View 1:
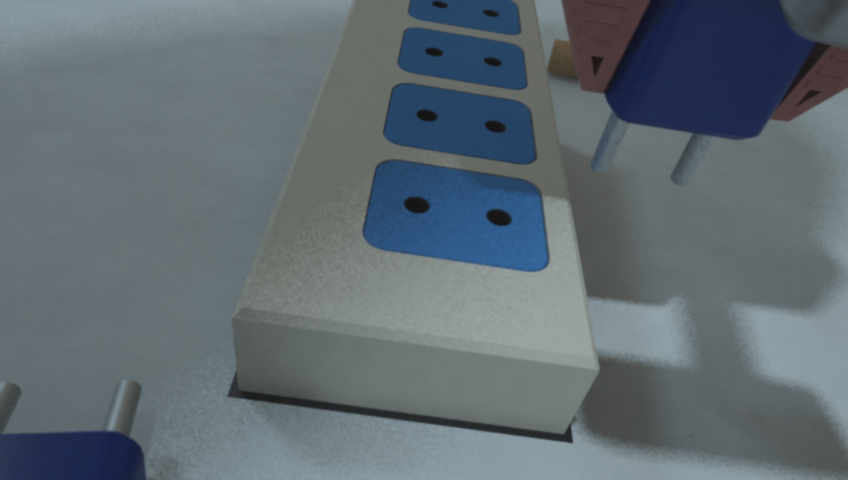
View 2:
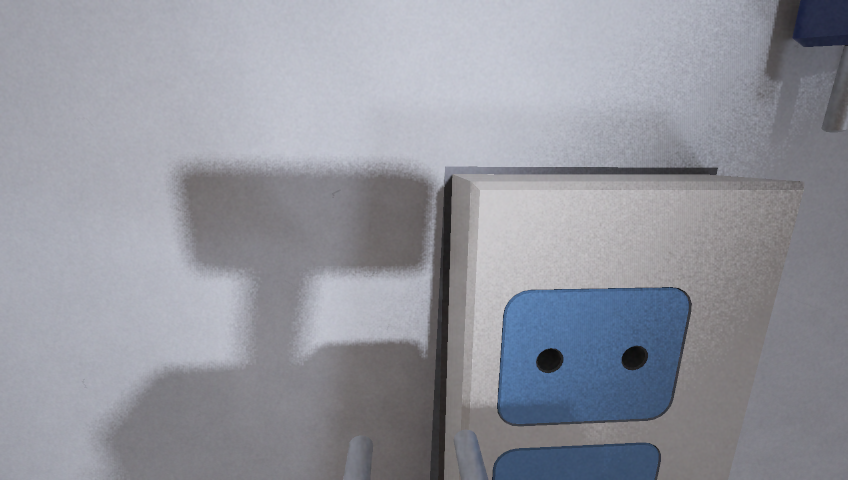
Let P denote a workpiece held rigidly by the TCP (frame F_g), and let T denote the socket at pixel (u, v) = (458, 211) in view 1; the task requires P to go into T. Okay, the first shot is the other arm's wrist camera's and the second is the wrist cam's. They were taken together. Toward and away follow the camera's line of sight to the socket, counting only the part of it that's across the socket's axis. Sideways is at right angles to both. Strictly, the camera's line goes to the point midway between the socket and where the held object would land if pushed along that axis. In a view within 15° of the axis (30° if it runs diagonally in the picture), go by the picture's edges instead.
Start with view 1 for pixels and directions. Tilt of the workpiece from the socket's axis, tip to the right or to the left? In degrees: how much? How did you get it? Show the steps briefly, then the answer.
Tip at (638, 175)
30 mm back along its center line: (697, 54)
If it were straight, that would be at (695, 53)
The difference has a component of 2.0 px to the right
At about 5.31 px/mm, that's 2.0 / 5.31 = 0.4 mm
Its back end leans asin(0.4 / 30) = 1° that way, so its tip points to the left
Final answer: 1° left
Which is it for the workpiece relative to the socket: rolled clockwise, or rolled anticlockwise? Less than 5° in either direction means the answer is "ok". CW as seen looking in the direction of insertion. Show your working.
Across its tip, its midline runs from (589, 167) to (687, 182)
Matched to the socket, that would run from (589, 166) to (687, 183)
So it's rolled about 1° anticlockwise
Final answer: ok
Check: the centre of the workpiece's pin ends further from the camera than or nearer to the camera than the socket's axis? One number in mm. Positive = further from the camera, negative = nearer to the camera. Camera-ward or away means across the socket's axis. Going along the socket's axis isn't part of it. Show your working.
View 1: tip at (638, 175), socket at (458, 211)
View 2: tip at (413, 440), socket at (592, 359)
Let g be the gap along the axis, d the offset away from view 1's camera, and s the offset to the right in view 1
s ≈ 35.5 mm
In view 1 it looks 17.3 mm out along the axis: 0.78 g + 0.62 d - 0.1 s = 17.3
In view 2 it looks -33.8 mm across the axis (right is positive): -0.87 d - 0.49 s = -33.8
Solving: g = 11.7 mm, d = 18.9 mm
Final answer: 18.9
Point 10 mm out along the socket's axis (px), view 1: (466, 176)
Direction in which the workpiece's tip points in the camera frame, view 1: [-0.16, 0.73, 0.67]
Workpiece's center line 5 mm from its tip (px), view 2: (414, 462)
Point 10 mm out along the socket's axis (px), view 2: (620, 388)
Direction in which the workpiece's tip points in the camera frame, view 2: [-0.05, -0.24, 0.97]
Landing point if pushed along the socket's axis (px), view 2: (410, 398)
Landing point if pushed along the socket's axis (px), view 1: (620, 214)
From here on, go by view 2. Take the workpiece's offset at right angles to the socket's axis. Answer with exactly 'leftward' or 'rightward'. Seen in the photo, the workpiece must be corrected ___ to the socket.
rightward
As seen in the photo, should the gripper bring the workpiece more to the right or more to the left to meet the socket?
It should bring it more to the right.
